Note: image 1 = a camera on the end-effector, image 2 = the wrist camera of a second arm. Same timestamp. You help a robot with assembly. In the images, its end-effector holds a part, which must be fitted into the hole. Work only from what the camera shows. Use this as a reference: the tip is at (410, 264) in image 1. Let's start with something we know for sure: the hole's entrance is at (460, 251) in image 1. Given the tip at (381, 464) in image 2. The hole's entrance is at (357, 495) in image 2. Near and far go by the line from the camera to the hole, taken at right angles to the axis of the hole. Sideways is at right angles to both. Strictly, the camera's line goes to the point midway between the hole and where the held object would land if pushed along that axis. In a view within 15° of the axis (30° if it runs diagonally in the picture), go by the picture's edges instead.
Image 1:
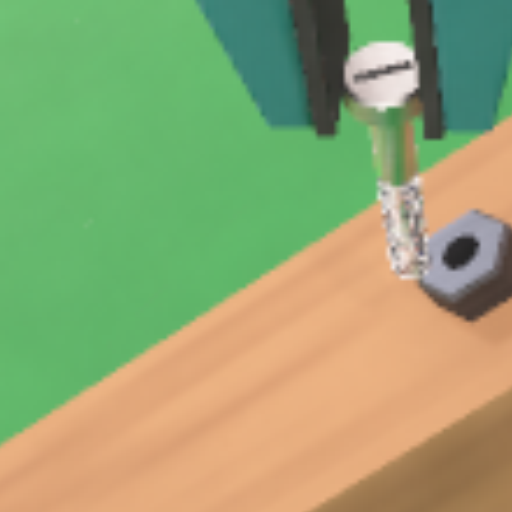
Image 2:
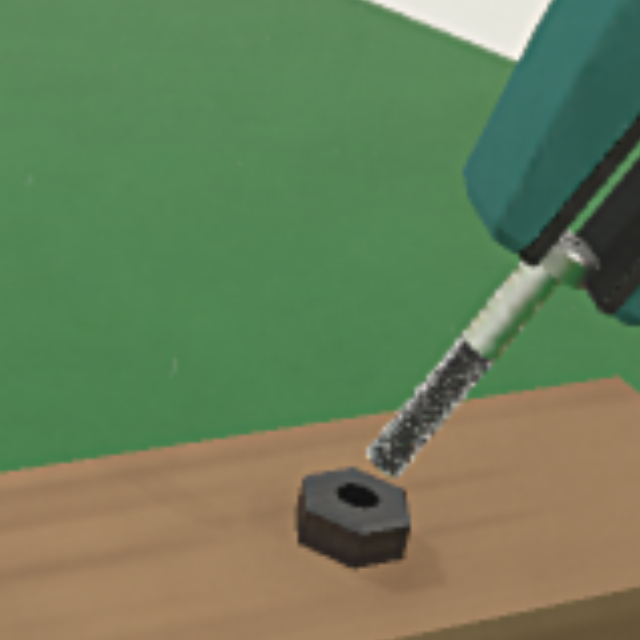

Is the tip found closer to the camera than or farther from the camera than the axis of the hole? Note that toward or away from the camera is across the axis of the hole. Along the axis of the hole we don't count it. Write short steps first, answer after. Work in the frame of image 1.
Image 1: tip at (410, 264), hole at (460, 251)
Image 2: tip at (381, 464), hole at (357, 495)
Let g be the gap along the axis, d the offset away from image 1's camera, and s the offset to the right in image 1
s ≈ -3.4 mm
In image 1 it looks 1.8 mm out along the axis: 0.74 g + 0.67 d + 0.01 s = 1.8
In image 2 it looks 1.1 mm across the axis (right is positive): -0.85 d + 0.53 s = 1.1
Solving: g = 5.6 mm, d = -3.4 mm
Answer: closer
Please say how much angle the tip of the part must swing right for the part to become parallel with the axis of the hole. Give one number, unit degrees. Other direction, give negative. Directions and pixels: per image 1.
21
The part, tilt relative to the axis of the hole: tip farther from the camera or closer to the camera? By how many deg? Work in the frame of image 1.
farther, 17°
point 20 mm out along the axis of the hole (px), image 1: (314, 94)
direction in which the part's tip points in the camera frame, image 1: [0.00, 0.52, 0.86]
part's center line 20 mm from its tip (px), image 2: (561, 248)
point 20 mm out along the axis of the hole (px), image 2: (415, 251)
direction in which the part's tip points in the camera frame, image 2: [-0.59, 0.77, 0.24]
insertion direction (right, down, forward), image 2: [-0.17, 0.91, 0.38]
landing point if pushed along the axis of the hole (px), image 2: (365, 533)
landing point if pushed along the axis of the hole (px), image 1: (449, 304)
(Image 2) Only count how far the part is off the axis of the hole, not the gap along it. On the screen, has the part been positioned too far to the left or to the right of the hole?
It has been positioned too far to the right.
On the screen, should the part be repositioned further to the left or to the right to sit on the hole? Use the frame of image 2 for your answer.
It should be repositioned further to the left.
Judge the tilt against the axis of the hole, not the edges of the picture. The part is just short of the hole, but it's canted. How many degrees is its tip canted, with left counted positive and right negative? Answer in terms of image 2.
+25°
